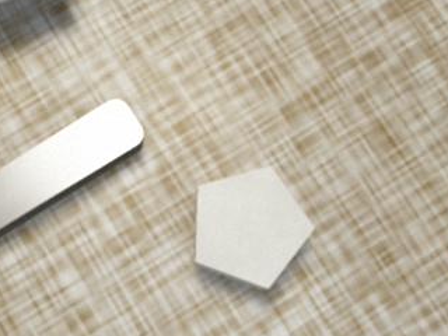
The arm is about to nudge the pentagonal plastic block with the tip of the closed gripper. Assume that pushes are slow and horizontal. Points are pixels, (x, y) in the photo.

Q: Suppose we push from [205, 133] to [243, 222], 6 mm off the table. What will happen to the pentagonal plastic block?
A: It slides along with almost no turn.
